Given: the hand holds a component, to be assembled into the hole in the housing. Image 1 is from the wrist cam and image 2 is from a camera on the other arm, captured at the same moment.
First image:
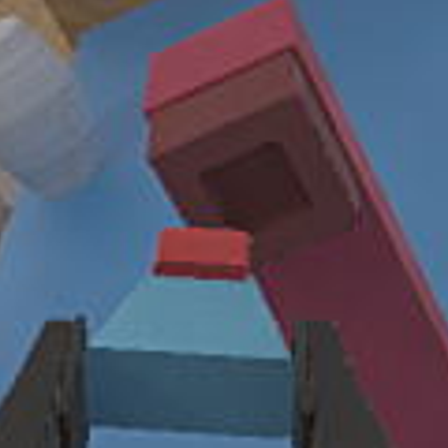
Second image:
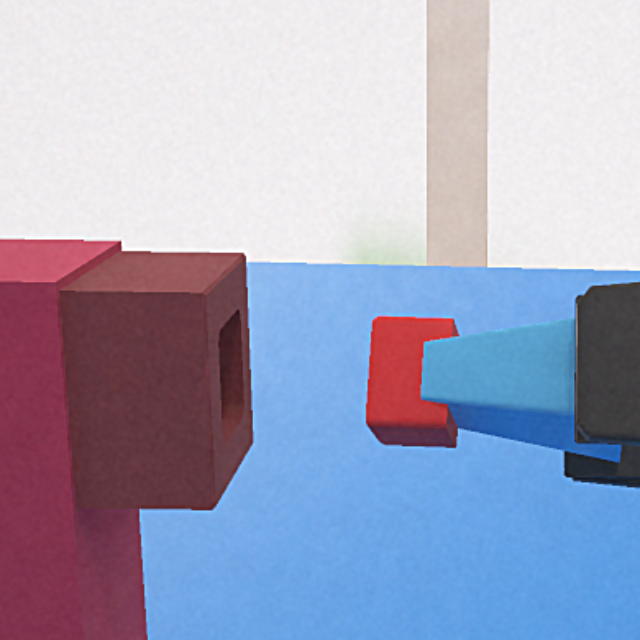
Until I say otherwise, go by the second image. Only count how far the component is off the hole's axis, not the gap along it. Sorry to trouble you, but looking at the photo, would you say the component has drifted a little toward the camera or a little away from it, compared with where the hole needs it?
toward

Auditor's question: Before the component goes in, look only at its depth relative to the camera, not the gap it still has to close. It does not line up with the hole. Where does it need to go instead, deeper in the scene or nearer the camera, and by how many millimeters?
Deeper in the scene, 8.1 mm

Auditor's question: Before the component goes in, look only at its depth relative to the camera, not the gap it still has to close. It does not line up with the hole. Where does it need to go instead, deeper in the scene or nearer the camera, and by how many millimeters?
Deeper in the scene, 8.1 mm

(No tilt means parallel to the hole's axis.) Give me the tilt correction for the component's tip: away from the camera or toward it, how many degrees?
Toward the camera, 4°

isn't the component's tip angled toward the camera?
no
